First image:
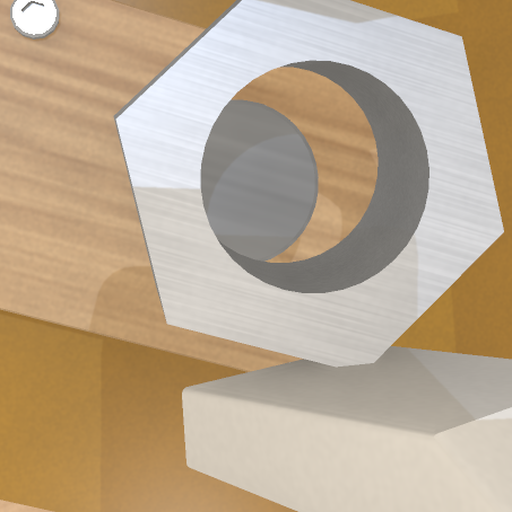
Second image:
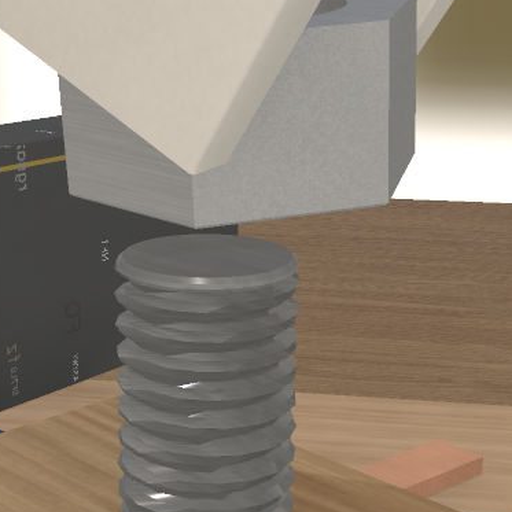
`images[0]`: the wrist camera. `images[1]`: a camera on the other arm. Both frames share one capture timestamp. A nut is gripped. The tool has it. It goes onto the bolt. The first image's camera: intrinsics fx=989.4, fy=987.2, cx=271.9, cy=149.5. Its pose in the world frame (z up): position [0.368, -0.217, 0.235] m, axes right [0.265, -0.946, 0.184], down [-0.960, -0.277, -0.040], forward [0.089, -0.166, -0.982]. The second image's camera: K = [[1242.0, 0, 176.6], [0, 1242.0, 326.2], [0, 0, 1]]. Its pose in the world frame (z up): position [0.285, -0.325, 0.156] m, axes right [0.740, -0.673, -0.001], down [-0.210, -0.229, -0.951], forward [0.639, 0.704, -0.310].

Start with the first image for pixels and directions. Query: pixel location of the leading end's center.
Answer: (282, 165)

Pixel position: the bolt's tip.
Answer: (237, 183)

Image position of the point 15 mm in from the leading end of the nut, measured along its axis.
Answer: (312, 175)

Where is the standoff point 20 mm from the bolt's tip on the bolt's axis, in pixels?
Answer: (269, 181)

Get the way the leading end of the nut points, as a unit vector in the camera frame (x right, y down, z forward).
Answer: [-0.17, -0.05, 0.98]

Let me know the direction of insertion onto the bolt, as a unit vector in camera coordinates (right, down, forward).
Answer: [-0.18, 0.04, 0.98]

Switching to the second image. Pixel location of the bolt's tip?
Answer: (207, 254)

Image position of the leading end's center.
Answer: (246, 175)

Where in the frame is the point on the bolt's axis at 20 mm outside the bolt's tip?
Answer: (208, 62)

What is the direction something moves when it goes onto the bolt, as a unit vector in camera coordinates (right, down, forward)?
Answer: [0.00, 0.95, 0.31]

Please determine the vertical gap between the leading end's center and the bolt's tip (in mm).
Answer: 8.5 mm

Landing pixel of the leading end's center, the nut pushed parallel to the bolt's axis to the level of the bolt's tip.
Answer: (245, 255)

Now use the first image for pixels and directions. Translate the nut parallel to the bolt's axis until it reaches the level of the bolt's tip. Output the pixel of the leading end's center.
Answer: (268, 167)

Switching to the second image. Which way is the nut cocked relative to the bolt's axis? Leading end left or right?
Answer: Right

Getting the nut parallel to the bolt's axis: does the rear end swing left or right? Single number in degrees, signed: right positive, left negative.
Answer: 3

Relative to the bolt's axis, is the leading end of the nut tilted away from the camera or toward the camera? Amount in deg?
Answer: Away, 4°

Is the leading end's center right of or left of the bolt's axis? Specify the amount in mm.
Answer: Right, 4.0 mm
